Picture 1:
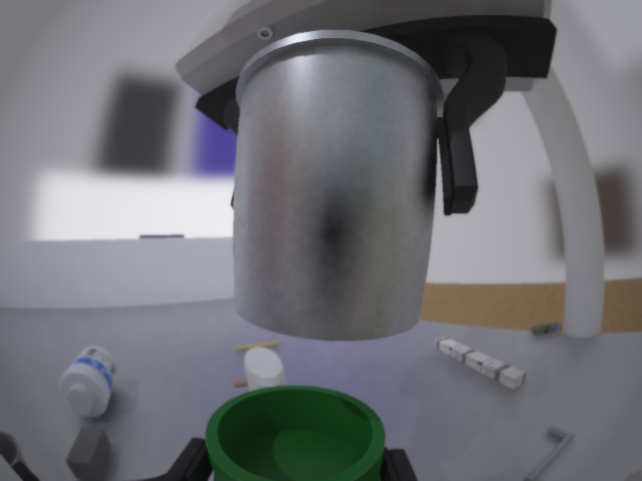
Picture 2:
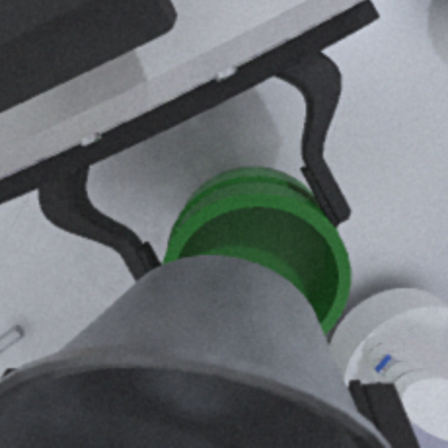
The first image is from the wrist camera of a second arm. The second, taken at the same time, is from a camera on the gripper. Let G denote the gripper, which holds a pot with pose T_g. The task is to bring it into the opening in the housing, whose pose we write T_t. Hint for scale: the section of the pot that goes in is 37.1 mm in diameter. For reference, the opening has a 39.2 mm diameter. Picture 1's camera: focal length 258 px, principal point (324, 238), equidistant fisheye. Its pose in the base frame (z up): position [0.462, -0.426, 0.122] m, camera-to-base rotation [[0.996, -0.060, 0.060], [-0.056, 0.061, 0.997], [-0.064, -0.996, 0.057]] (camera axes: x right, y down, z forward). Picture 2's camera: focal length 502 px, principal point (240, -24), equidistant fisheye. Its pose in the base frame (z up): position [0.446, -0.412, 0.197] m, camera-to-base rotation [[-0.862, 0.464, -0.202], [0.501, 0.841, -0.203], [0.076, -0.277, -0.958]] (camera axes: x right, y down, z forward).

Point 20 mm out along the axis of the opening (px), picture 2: (259, 315)
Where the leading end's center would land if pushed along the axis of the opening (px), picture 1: (324, 433)
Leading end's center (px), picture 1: (327, 308)
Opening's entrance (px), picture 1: (294, 426)
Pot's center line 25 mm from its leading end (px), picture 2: (197, 427)
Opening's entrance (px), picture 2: (256, 283)
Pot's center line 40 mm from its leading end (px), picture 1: (338, 121)
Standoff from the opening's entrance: 33.2 mm
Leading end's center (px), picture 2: (215, 348)
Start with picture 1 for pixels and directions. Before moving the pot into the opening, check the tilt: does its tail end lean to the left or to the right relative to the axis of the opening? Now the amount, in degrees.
Right, 3 degrees
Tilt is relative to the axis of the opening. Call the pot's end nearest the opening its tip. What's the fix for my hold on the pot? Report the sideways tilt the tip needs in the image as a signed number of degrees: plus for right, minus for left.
3°
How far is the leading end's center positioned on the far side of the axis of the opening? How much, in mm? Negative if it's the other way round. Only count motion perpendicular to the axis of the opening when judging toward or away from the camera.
-3.2
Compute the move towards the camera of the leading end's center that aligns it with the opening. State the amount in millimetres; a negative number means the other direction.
-3.2
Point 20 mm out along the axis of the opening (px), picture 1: (292, 359)
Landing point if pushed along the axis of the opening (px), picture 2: (222, 287)
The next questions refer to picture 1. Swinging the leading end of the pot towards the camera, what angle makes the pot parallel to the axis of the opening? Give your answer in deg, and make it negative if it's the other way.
+1
